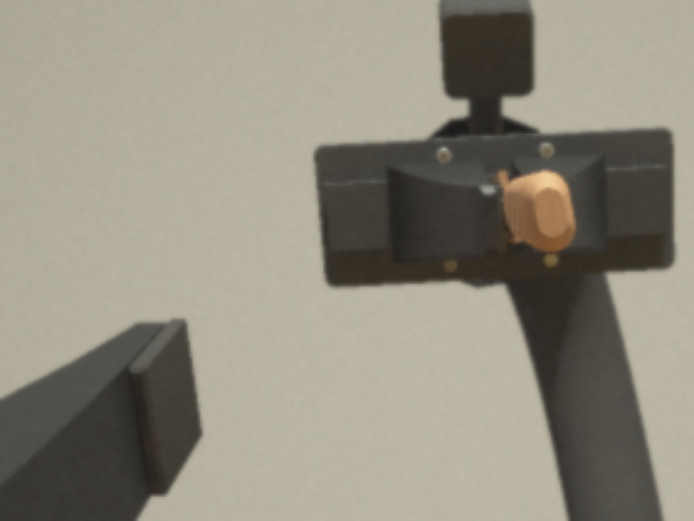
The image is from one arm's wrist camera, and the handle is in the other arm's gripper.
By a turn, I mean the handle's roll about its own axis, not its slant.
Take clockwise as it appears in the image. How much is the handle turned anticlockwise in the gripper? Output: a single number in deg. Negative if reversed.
9
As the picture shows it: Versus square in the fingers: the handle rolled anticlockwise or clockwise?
Anticlockwise
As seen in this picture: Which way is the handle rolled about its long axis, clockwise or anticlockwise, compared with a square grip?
Anticlockwise
